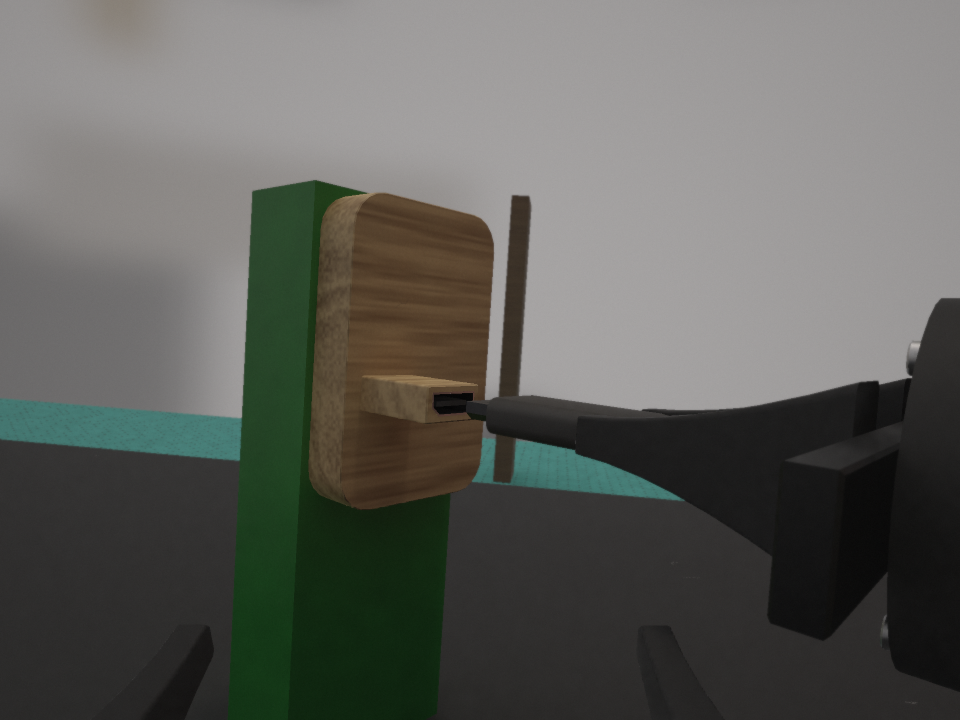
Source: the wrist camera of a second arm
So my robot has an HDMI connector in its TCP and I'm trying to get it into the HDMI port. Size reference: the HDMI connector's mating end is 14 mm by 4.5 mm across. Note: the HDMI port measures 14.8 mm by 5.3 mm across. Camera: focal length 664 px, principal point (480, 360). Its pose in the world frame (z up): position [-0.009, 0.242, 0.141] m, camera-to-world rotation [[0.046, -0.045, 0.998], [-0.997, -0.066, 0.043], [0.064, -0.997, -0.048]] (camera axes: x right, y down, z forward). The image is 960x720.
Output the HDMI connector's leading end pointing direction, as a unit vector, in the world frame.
[0.63, 0.78, 0.00]

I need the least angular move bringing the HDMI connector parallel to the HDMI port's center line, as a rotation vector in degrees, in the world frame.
[0, 0, 0]

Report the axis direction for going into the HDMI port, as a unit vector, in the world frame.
[0.63, 0.78, 0.00]
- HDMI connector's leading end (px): (484, 408)
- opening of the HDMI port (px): (453, 403)
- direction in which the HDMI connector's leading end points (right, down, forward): [-0.75, -0.08, 0.66]
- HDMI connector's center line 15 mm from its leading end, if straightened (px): (531, 416)
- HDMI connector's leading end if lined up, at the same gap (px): (484, 408)
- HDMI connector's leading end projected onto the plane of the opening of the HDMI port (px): (453, 403)
